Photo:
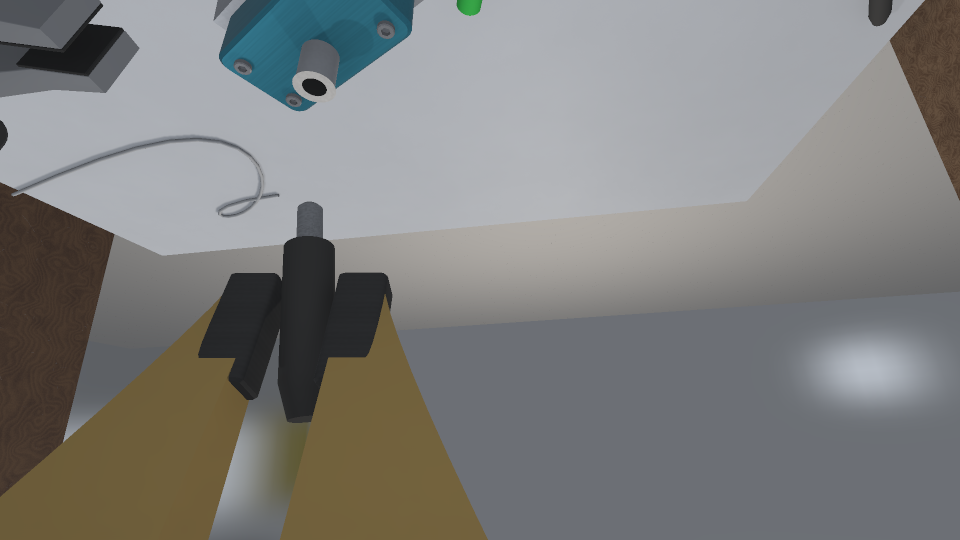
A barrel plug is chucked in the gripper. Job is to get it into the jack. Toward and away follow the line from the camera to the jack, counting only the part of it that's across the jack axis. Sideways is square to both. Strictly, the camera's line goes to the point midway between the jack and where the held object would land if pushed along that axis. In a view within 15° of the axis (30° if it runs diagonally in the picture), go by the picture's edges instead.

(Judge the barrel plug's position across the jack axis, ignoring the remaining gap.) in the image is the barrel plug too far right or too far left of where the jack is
too far right

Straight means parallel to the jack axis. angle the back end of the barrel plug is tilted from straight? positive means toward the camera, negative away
+6°

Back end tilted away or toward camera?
toward

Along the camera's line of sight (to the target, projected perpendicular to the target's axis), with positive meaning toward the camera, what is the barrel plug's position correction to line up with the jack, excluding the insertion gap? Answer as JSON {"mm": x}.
{"mm": 1.4}

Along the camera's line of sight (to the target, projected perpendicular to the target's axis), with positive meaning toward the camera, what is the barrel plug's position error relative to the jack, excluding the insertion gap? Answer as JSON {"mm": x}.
{"mm": -1.4}

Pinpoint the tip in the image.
[310, 206]

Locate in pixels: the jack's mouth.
[314, 87]

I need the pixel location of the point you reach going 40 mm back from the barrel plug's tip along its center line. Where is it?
[307, 380]

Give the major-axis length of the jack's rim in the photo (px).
26 px

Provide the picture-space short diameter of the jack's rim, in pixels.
16 px

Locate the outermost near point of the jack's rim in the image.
[315, 79]

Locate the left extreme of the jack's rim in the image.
[301, 83]

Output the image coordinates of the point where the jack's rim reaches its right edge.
[326, 91]

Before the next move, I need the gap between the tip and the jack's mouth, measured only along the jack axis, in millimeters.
32.8 mm

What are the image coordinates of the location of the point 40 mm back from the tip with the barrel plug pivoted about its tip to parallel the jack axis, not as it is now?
[279, 383]

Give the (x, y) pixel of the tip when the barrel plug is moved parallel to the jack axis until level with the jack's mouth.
[329, 95]

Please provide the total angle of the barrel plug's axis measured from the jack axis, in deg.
9 degrees
